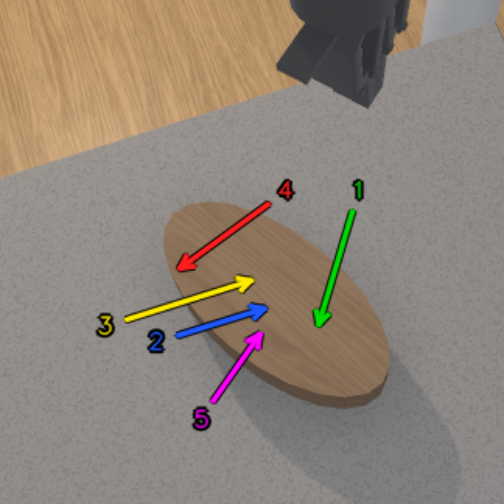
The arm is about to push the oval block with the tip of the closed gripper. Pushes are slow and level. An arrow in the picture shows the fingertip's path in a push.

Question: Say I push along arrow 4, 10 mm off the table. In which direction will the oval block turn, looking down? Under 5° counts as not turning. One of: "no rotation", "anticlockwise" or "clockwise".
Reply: anticlockwise
